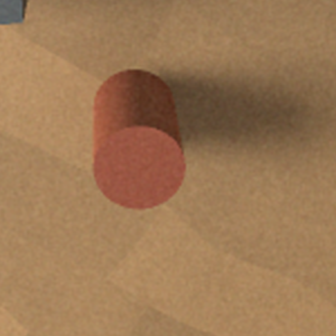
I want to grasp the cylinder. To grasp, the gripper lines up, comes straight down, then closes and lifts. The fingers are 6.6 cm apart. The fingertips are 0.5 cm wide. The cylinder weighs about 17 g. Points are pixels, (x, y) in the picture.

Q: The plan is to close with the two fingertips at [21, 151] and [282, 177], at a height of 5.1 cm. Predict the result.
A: The fingers miss it, and close on air.
